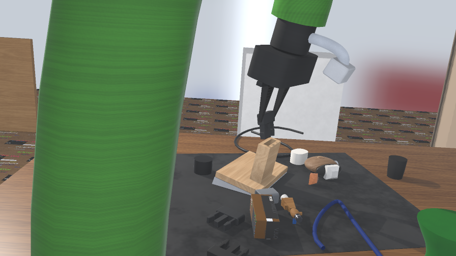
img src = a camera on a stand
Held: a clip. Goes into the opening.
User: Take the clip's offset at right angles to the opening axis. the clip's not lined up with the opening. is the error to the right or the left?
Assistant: to the left

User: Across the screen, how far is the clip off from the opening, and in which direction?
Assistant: 5.2 mm to the left

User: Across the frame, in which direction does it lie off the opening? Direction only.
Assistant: left

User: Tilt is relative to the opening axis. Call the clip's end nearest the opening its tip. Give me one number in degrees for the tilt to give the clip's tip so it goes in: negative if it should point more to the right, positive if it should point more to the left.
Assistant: +18.6°

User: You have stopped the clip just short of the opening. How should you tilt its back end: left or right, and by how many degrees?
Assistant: Right, 18.6°

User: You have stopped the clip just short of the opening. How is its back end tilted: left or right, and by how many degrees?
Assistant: Left, 18.6°

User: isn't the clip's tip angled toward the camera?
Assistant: yes

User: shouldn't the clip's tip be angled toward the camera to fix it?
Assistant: no
